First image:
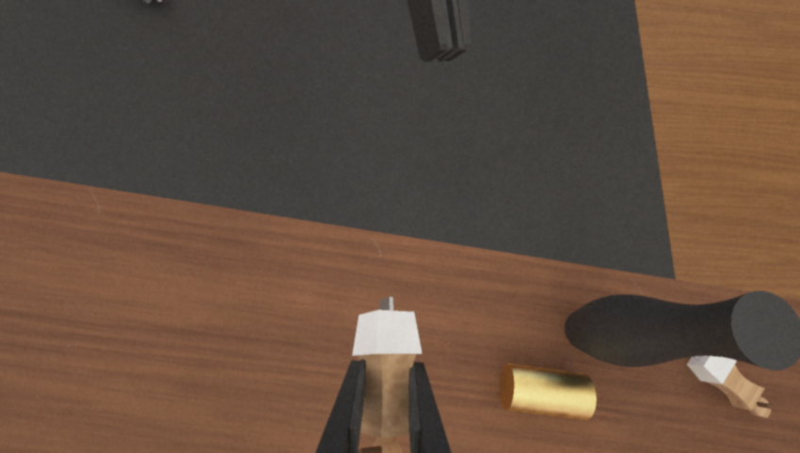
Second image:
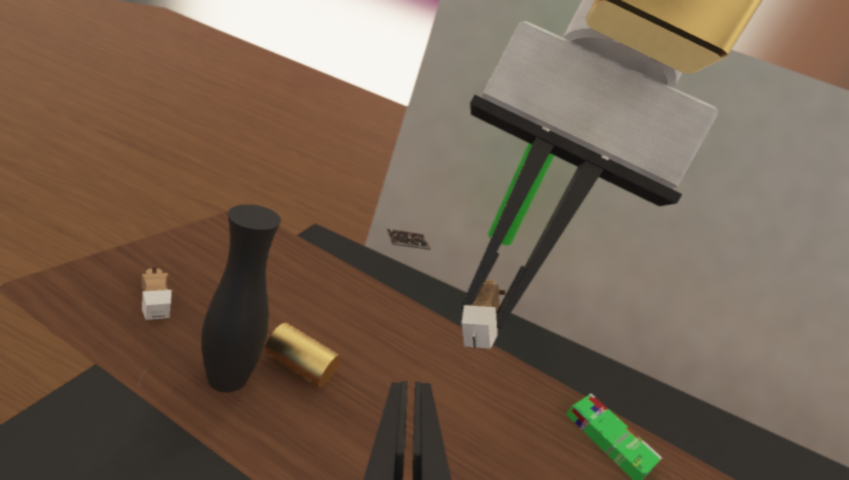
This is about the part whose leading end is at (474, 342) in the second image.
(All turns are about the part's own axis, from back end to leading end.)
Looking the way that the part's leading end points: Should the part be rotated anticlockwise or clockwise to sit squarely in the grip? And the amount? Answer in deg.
anticlockwise, 28.8°
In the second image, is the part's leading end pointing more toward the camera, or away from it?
toward
